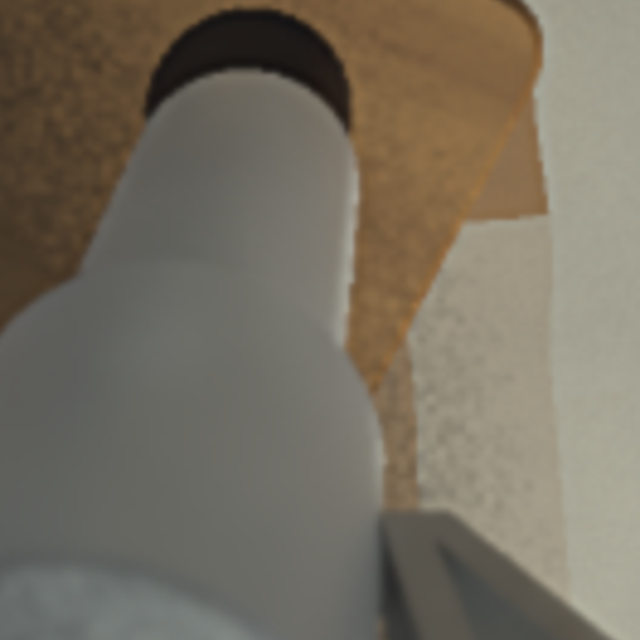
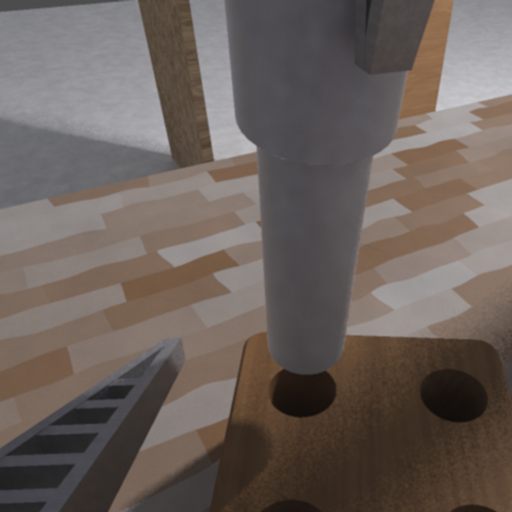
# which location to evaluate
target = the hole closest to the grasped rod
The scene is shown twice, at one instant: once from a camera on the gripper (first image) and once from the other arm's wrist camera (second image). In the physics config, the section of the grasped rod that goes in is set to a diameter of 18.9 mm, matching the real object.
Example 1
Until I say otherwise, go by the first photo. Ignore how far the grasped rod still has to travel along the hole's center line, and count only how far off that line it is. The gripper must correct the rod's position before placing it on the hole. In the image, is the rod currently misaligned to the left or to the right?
To the left
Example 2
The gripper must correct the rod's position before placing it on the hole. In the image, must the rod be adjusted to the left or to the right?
To the right
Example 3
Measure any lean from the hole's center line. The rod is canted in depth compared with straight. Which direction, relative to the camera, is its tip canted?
Away from the camera
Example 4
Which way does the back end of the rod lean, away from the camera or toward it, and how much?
Toward the camera, 3 degrees.
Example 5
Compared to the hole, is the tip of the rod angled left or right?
Right.
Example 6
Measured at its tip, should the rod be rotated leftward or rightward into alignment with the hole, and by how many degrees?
Leftward, 8°
